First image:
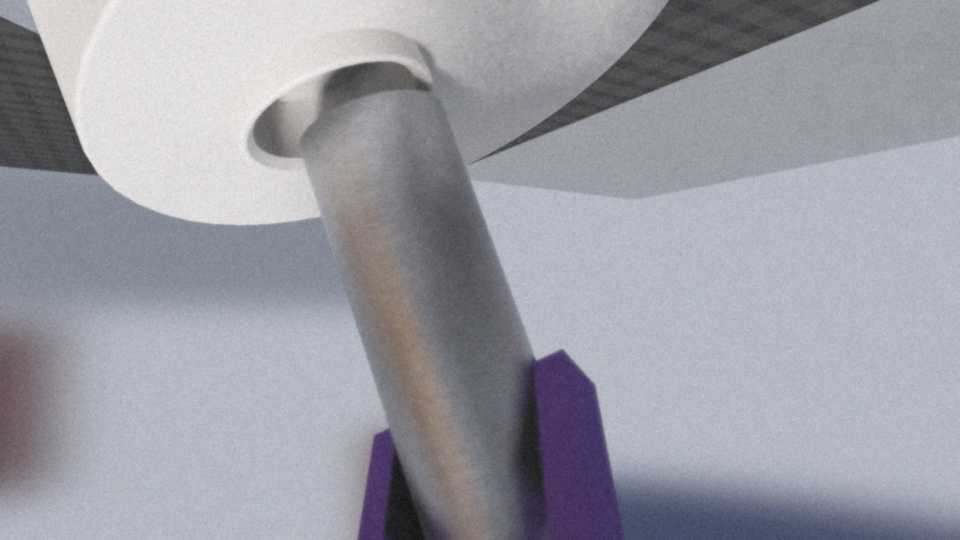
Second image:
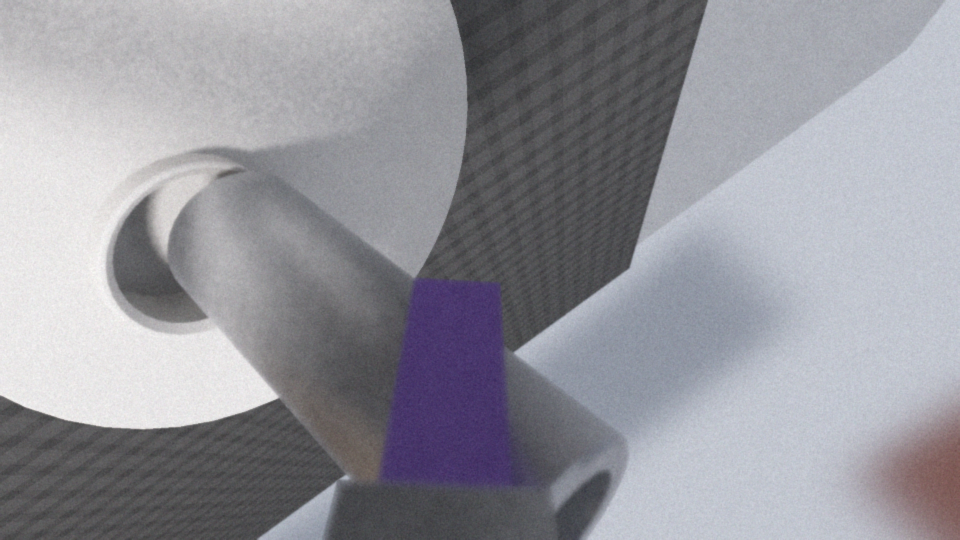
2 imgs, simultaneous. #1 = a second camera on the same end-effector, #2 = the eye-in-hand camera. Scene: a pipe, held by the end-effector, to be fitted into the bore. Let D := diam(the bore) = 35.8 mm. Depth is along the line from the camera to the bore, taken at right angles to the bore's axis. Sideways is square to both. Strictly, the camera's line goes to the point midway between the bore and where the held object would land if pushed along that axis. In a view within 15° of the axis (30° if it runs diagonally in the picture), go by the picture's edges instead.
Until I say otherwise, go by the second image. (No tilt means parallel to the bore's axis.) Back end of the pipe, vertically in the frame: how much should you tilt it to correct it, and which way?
5°, up
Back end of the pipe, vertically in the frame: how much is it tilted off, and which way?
5°, down
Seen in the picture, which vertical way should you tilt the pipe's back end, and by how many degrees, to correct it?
Up, 5°
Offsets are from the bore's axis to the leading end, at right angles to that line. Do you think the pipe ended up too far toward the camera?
No
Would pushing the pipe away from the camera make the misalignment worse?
Yes
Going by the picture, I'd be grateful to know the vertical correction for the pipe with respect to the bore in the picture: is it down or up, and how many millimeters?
Down, 7.6 mm
